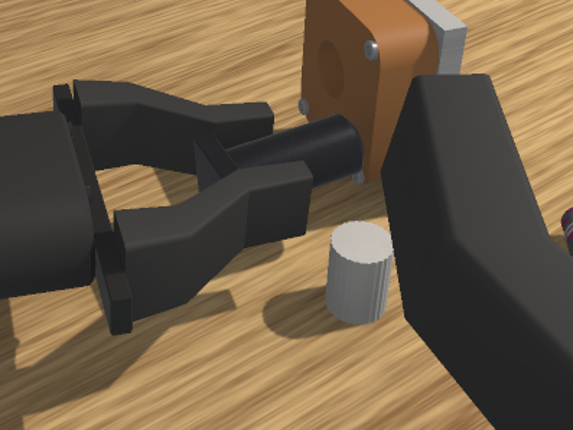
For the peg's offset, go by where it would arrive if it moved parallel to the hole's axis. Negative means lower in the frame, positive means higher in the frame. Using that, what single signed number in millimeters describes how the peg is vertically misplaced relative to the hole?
-26.6 mm
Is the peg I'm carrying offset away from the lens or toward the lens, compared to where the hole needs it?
It's offset toward the lens.
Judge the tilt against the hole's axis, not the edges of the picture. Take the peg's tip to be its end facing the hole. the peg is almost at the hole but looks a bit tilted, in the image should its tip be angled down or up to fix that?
its tip should be angled down.
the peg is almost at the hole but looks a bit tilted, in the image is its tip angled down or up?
its tip is angled up.
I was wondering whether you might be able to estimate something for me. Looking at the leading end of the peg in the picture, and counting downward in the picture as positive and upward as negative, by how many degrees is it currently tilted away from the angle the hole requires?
-6.1°
